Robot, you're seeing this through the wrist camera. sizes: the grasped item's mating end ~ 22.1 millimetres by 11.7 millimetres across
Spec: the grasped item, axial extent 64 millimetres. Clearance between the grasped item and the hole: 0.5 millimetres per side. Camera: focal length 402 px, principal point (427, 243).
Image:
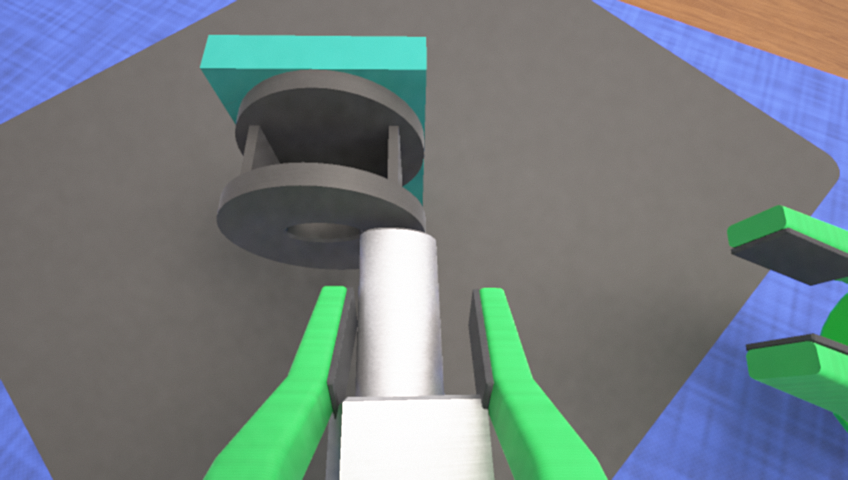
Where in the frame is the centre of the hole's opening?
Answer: (323, 233)

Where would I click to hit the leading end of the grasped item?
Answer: (398, 235)

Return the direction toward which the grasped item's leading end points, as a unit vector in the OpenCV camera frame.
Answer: [-0.04, -0.91, 0.42]

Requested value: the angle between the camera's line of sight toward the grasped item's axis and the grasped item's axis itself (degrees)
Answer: 64°

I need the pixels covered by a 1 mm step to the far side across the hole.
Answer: 1.3

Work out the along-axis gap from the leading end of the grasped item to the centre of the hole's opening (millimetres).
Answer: 4.9 mm

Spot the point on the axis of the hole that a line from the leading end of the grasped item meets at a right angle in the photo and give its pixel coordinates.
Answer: (322, 247)

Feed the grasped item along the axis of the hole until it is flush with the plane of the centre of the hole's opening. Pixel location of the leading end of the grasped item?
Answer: (399, 220)

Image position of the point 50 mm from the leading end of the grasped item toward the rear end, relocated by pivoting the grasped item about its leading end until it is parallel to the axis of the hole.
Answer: (396, 426)

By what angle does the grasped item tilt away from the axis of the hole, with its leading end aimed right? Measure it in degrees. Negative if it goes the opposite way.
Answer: -1

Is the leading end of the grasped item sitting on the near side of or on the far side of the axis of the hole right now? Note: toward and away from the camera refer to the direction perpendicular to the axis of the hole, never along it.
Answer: Near side

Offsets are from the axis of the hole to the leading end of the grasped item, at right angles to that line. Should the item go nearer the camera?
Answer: No

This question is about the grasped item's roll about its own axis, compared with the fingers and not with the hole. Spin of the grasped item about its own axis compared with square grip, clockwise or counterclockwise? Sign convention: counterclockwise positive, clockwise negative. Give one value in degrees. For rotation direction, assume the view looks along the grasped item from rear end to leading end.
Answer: -16

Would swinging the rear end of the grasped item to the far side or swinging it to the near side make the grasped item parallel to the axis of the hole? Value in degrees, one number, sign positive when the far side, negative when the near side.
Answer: 2

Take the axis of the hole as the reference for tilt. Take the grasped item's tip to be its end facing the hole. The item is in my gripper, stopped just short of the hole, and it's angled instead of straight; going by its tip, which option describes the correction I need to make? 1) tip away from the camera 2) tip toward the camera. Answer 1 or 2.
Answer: 2

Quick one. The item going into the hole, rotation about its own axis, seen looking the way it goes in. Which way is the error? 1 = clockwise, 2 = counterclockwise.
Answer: 1

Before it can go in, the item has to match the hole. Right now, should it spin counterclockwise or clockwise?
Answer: counterclockwise

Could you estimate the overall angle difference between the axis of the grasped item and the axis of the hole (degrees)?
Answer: 2°
